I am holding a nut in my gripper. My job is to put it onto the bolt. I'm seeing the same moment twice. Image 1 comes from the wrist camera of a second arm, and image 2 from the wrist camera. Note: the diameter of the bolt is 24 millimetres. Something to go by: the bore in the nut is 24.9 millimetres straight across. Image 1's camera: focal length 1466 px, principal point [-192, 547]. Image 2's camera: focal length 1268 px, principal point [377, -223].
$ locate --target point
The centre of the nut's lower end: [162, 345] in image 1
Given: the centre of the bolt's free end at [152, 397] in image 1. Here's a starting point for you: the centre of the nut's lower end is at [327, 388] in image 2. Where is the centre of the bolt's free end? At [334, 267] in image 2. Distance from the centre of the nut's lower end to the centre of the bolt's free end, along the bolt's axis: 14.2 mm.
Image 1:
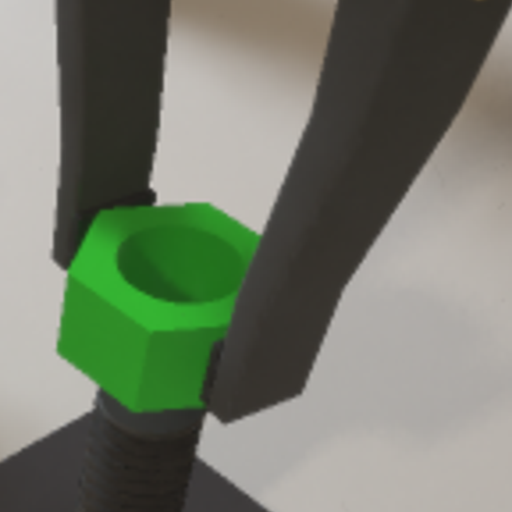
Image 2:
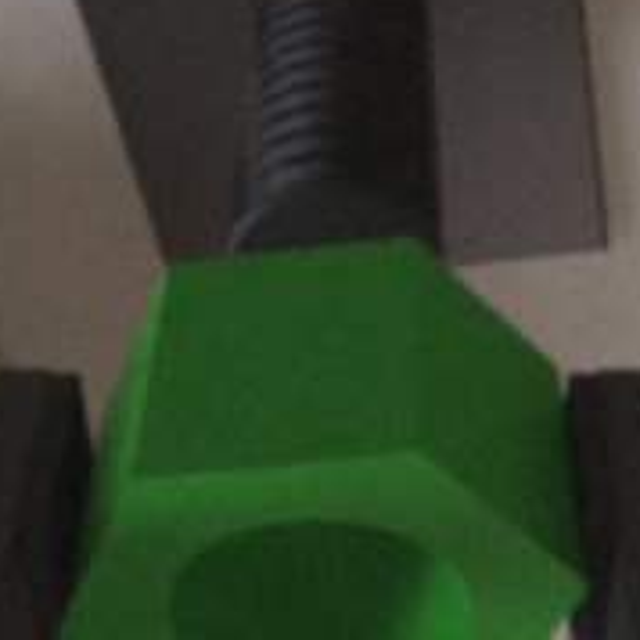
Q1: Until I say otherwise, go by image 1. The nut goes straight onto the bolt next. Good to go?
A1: Yes. It's lined up and straight, so push it straight on.
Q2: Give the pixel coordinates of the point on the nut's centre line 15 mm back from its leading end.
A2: [175, 286]
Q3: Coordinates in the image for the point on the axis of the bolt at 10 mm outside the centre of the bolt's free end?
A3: [159, 361]
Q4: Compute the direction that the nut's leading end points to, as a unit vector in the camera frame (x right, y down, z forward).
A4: [0.01, 0.67, 0.74]
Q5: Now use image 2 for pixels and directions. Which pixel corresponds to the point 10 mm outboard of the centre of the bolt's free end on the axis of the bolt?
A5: [331, 349]
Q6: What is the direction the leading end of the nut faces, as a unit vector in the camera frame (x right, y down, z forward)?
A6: [0.00, -0.47, 0.88]
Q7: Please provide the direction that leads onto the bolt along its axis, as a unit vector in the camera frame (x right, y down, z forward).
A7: [0.00, -0.47, 0.88]
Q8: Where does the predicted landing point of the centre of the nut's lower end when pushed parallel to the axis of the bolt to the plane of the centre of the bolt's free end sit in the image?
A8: [332, 267]
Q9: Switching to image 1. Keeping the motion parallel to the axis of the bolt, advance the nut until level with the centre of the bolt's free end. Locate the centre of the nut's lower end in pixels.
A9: [151, 397]
